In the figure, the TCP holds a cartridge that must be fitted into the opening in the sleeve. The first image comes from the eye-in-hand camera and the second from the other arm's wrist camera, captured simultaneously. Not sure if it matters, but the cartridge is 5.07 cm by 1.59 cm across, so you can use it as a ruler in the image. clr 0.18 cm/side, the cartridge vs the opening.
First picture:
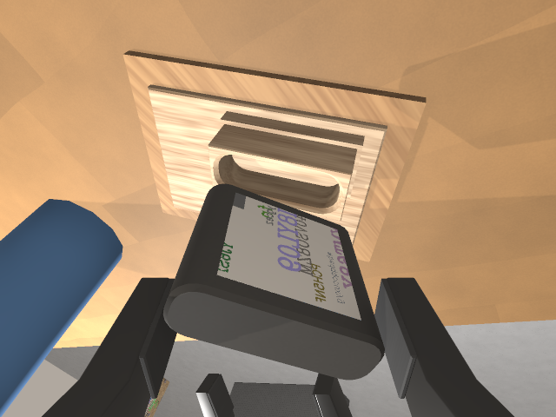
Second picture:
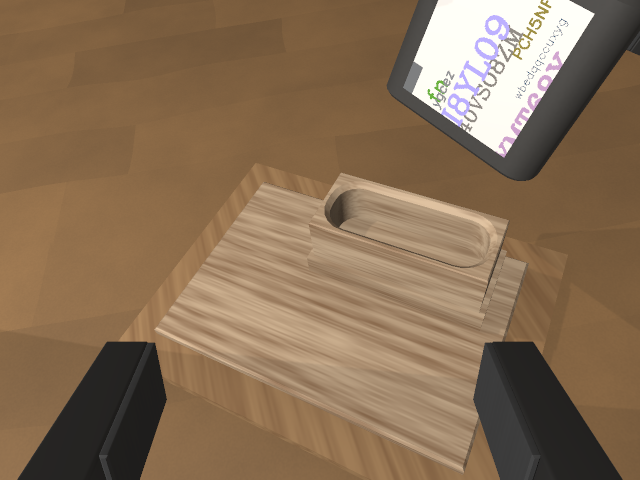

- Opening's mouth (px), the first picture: (275, 184)
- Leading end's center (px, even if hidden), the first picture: (278, 222)
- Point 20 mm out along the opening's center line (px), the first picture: (262, 215)
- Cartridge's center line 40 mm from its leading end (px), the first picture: (278, 312)
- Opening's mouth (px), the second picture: (407, 221)
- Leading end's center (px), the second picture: (458, 128)
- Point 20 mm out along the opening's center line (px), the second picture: (409, 179)
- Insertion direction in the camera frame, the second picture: [0.09, 0.61, 0.79]
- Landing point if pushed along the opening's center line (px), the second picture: (446, 204)
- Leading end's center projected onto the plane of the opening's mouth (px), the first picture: (300, 166)
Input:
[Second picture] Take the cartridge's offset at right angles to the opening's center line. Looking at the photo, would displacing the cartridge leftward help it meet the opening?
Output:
Yes
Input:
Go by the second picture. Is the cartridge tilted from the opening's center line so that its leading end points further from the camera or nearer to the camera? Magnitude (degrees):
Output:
Nearer, 9.9 degrees
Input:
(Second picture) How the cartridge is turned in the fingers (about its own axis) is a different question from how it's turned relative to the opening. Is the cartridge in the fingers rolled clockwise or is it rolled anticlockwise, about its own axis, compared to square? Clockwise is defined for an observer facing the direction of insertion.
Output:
Clockwise
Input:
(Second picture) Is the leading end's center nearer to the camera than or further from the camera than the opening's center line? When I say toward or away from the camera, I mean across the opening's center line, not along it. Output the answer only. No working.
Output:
Further
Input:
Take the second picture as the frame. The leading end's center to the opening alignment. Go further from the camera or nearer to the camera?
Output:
Nearer
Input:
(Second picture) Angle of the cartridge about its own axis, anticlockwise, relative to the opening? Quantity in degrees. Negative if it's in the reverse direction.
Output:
-18.5
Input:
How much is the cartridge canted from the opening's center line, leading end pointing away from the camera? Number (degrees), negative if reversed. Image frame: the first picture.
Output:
+17.2
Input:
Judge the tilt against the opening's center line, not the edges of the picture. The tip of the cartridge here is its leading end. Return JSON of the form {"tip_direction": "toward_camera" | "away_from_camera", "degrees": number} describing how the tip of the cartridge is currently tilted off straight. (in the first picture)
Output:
{"tip_direction": "away_from_camera", "degrees": 17.2}
